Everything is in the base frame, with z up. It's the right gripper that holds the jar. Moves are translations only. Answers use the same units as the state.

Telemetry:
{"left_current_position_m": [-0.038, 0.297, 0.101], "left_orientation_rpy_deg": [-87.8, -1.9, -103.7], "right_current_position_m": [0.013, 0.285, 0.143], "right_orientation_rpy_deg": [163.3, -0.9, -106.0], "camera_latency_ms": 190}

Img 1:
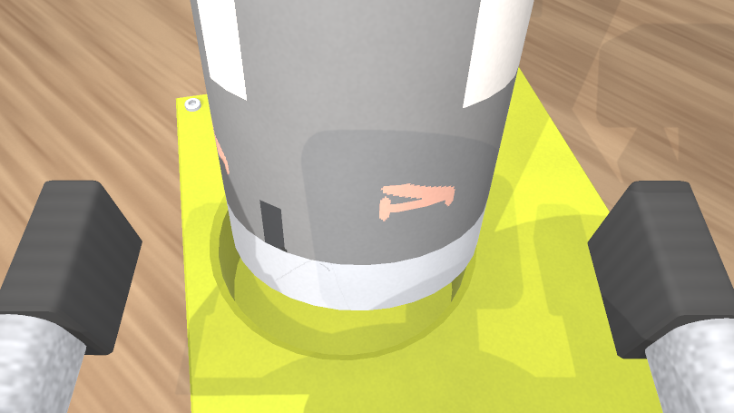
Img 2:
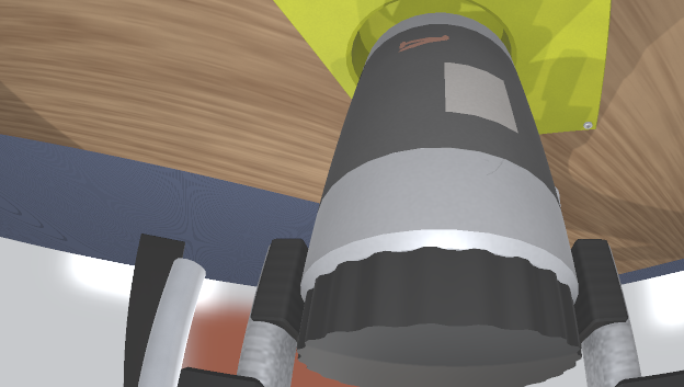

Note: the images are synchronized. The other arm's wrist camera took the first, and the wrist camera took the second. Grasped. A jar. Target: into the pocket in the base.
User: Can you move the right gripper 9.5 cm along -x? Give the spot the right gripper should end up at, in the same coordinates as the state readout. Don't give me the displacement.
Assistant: [-0.082, 0.285, 0.143]
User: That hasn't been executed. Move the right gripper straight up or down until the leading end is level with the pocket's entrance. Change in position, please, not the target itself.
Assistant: [0.000, 0.000, -0.008]
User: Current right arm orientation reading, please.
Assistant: [163.3, -0.9, -106.0]
